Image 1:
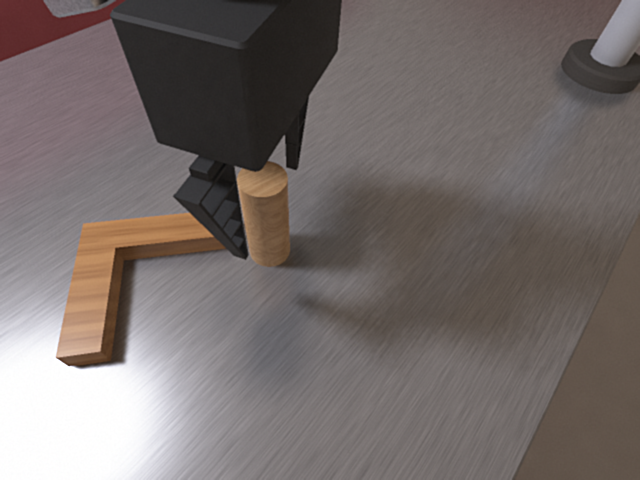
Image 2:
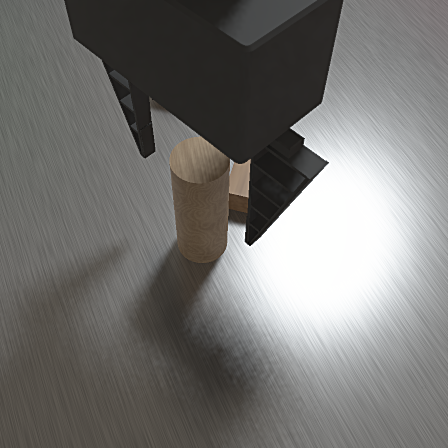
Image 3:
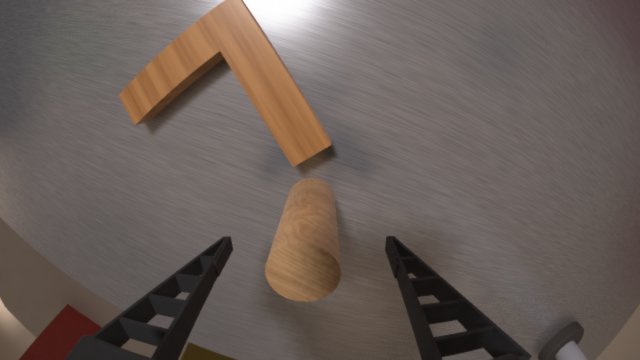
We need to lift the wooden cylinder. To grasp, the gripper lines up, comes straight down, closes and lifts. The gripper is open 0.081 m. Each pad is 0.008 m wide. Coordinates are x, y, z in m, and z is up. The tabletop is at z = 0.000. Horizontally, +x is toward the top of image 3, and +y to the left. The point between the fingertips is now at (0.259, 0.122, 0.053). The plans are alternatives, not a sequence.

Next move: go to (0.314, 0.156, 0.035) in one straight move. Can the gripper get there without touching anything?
Yes.

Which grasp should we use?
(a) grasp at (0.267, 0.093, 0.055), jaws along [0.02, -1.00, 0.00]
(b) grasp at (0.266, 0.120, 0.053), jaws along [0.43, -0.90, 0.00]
(b)

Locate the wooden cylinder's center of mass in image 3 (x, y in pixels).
(308, 228)

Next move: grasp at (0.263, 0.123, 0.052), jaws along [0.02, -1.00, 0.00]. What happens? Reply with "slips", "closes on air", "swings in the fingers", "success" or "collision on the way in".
success

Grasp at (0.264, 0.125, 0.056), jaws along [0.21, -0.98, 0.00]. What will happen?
It's held firmly, and lifts cleanly.

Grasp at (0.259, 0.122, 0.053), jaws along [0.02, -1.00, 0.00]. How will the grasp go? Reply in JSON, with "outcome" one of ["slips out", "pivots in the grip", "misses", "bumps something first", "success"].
{"outcome": "success"}

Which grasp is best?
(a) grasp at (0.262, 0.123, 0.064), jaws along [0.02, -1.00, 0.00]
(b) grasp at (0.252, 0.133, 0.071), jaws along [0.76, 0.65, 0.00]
(a)

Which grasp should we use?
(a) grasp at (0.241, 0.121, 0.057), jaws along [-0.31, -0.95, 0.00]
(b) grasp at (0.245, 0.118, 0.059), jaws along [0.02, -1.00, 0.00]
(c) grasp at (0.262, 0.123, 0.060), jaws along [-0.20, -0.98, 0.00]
(c)

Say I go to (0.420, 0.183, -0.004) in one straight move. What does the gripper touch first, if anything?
The L-shaped block
